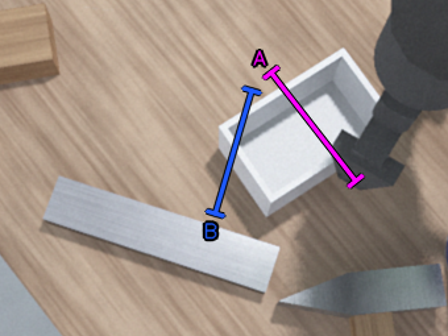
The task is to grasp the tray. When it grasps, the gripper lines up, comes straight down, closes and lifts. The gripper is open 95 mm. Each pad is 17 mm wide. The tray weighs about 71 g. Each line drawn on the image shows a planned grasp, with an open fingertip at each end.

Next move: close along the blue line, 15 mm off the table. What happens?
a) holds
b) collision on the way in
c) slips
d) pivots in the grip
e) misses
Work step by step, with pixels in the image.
Open fingertips: (215, 213) and (251, 90)
Way in: clear.
The fingers overlap it by 35 mm from their tips.
They meet a corner or a slope.
That's too steep for friction to hold.
Answer: c
